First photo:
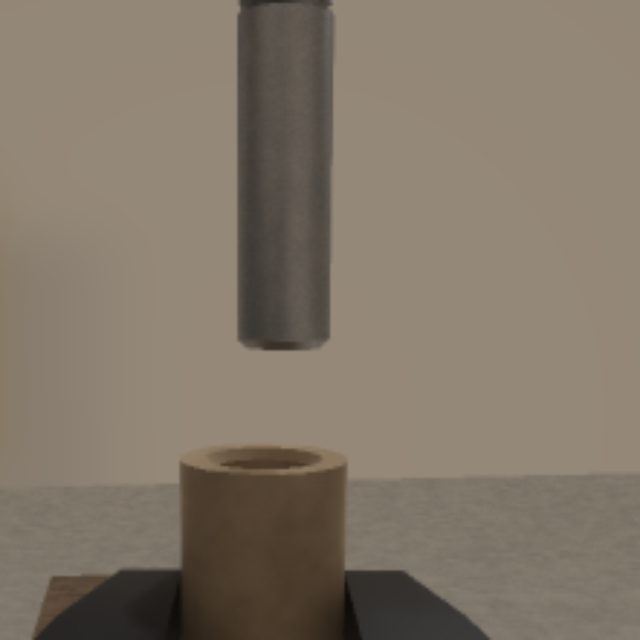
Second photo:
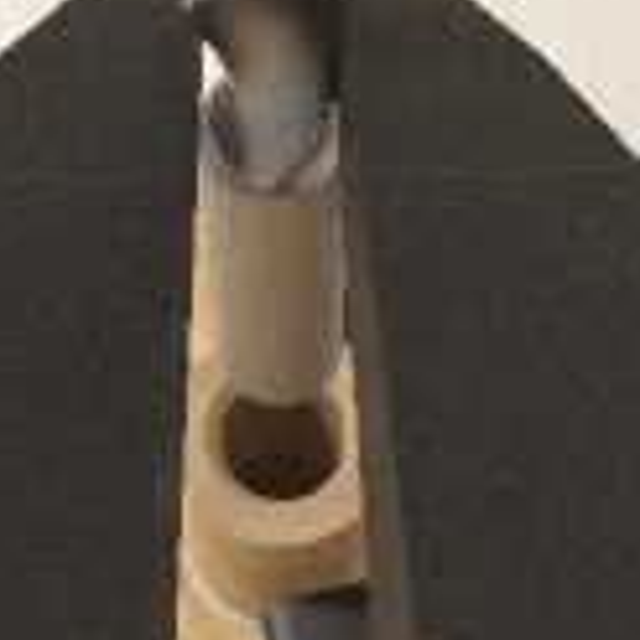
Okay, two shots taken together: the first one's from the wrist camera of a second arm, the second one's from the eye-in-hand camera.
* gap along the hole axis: 11.1 mm
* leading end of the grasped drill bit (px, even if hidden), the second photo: (279,346)
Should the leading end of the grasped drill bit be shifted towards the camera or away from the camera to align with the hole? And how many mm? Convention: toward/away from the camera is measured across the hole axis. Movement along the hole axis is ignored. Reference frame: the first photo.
0.1 mm away
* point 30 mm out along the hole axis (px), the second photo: (282,250)
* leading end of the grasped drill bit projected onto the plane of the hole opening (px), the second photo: (280,407)
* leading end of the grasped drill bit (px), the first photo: (283,347)
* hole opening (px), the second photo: (282,430)
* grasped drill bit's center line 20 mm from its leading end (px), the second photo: (274,217)
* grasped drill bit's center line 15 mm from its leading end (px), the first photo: (284,192)
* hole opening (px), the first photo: (263,457)
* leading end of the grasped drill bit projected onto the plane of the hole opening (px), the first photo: (281,458)
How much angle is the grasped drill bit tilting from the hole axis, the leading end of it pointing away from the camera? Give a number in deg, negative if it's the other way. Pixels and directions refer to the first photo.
-0.8
